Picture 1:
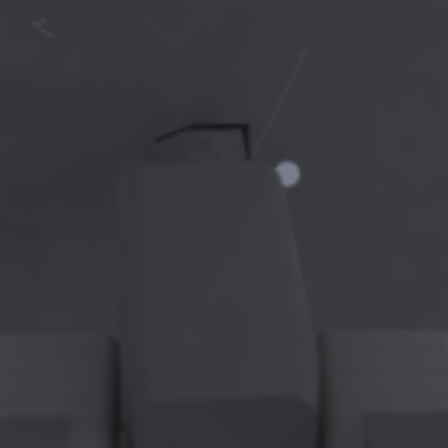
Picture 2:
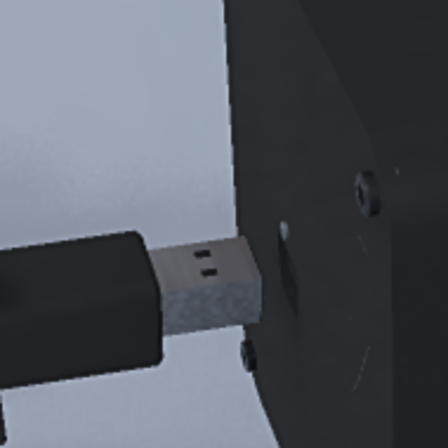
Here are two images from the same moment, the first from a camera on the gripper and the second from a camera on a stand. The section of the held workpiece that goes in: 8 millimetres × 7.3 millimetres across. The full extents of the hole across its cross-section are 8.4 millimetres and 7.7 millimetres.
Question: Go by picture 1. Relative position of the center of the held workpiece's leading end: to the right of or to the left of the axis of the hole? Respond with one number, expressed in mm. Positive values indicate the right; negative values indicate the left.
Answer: -0.6

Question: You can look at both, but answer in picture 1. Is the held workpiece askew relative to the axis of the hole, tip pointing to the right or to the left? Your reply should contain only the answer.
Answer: Left

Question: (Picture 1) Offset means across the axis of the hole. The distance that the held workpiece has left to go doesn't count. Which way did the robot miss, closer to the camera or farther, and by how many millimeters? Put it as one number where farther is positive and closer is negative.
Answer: -1.2 mm

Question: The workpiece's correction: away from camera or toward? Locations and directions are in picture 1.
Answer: Away from the camera.

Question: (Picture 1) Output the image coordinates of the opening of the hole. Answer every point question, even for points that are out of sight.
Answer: (202, 173)

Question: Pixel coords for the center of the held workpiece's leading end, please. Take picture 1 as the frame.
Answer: (194, 177)

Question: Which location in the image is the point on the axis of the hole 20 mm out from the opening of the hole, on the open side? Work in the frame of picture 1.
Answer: (201, 285)

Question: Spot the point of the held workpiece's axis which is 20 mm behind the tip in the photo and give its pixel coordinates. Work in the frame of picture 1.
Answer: (205, 289)

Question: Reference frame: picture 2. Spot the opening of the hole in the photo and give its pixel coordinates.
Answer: (288, 277)

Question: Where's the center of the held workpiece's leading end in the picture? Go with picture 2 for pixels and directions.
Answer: (255, 281)

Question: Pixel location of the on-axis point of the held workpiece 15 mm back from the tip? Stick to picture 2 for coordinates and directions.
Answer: (125, 301)

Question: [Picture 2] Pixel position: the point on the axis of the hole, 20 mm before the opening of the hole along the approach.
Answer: (116, 311)

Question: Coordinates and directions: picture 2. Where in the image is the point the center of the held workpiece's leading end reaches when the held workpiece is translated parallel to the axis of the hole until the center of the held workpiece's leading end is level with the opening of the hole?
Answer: (286, 275)

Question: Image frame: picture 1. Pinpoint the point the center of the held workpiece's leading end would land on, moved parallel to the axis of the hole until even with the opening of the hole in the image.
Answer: (194, 159)
